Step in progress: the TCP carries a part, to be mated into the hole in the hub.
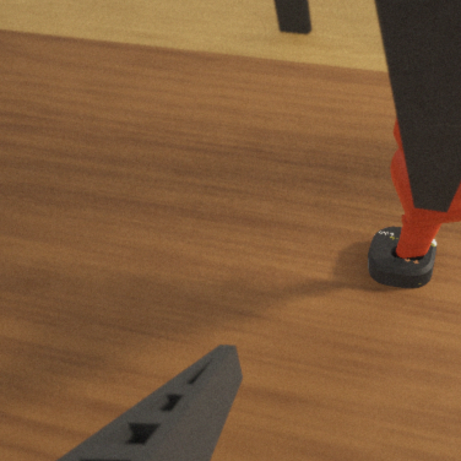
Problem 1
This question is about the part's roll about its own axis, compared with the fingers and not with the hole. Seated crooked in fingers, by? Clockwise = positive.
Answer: -28°

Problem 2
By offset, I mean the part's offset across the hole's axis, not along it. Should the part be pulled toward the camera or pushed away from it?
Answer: pushed

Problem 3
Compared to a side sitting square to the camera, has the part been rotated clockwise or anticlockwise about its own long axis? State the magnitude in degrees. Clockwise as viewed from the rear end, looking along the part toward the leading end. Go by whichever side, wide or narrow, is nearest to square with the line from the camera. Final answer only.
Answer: 34° anticlockwise

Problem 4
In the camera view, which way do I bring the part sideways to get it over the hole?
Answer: To the left

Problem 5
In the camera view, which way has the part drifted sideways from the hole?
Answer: To the right

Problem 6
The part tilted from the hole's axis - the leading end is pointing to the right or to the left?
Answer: left

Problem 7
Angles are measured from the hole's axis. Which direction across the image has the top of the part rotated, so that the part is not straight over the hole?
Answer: Right

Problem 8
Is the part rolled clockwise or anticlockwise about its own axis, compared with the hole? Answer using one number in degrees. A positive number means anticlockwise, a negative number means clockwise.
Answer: 28

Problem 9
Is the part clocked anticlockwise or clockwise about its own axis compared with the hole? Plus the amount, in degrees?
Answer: 28° anticlockwise

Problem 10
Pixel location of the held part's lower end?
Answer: x=411, y=251

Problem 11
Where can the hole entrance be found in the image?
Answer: x=407, y=253

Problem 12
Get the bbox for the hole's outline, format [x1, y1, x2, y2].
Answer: [390, 246, 424, 260]

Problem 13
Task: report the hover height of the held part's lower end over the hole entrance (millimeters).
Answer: 6.4

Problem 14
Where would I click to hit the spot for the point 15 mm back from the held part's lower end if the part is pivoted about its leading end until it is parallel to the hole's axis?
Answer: x=414, y=225

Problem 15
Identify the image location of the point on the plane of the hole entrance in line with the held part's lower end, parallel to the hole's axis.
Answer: x=410, y=261
